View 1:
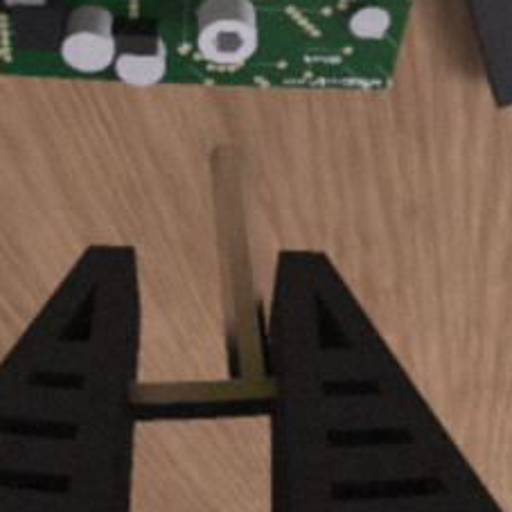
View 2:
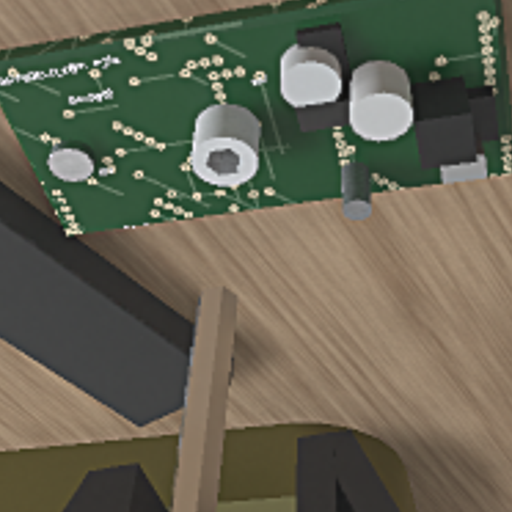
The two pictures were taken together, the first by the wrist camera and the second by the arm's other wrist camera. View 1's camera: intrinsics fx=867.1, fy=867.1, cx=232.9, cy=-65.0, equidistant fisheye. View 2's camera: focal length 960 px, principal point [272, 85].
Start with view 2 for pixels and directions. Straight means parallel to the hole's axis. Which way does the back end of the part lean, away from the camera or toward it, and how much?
Away from the camera, 3 degrees.
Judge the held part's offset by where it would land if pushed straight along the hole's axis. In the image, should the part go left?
Yes
